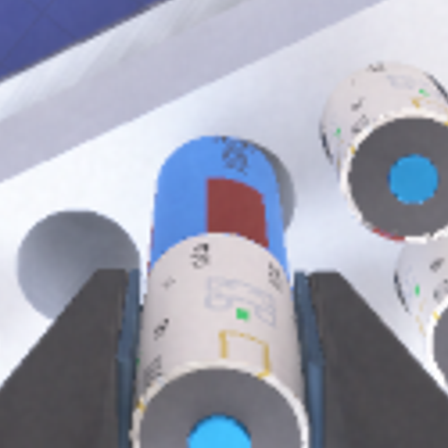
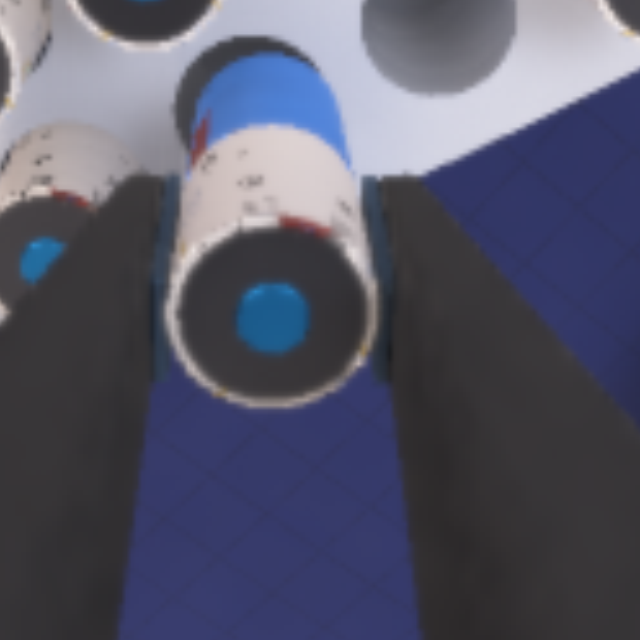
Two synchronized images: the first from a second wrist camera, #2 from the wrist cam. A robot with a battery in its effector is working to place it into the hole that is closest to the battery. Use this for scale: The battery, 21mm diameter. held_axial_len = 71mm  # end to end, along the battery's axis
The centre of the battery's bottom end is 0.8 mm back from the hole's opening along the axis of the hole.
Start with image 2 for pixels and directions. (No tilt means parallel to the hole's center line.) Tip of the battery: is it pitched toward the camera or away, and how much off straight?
Away, 4°

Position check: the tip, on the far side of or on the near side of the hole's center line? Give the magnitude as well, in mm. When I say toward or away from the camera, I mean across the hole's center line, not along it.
far side, 1.9 mm

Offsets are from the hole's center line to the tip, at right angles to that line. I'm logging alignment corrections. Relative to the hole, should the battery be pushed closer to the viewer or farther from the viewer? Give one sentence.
It should be pushed closer to the viewer.
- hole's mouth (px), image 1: [229, 200]
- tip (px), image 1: [216, 191]
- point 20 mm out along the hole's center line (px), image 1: [231, 245]
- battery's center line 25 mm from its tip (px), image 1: [217, 259]
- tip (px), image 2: [267, 124]
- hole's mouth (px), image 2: [252, 110]
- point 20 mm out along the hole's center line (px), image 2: [251, 159]
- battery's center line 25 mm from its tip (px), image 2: [269, 177]
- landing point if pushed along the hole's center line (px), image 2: [267, 122]
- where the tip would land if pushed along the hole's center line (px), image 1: [216, 189]

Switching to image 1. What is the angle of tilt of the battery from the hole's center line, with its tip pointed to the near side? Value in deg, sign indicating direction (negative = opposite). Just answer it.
4

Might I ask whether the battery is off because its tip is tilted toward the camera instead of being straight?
Yes

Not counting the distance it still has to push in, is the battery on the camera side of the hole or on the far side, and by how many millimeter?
On the camera side, 1.9 mm.

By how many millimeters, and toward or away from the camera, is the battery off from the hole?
1.9 mm toward the camera.
